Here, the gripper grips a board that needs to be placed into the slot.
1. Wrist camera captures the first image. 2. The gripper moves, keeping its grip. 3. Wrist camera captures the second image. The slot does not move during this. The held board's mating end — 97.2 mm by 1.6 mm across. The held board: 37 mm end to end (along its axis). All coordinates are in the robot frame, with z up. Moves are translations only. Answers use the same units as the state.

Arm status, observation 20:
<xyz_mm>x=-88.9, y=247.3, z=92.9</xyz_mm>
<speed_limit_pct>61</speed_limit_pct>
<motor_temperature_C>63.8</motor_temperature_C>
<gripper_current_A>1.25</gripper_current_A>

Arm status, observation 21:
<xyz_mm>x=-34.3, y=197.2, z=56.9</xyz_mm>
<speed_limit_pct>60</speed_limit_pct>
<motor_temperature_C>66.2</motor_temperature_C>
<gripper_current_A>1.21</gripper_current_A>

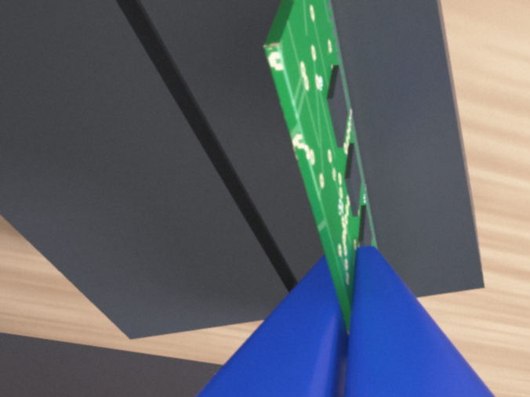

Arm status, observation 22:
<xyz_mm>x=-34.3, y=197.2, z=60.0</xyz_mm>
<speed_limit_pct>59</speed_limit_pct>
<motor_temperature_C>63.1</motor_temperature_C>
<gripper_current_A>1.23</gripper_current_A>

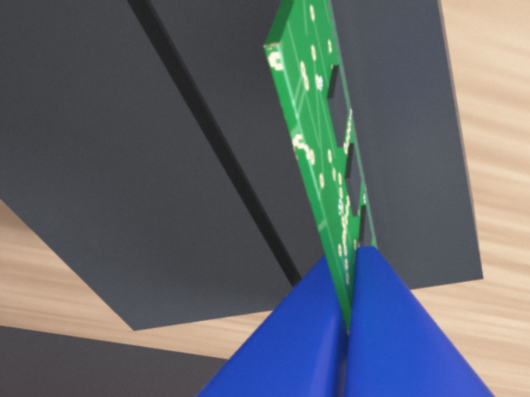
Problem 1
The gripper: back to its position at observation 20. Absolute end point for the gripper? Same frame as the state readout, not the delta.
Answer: x=-88.9, y=247.3, z=92.9

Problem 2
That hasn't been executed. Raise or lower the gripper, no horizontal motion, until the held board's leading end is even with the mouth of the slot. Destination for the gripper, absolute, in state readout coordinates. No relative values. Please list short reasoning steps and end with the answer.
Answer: Now at x=-34.3, y=197.2, z=60.0
Move by x=0.0, y=0.0, z=-4.7
x: -34.3 + 0.0 = -34.3
y: 197.2 + 0.0 = 197.2
z: 60.0 - 4.7 = 55.3
Final answer: x=-34.3, y=197.2, z=55.3
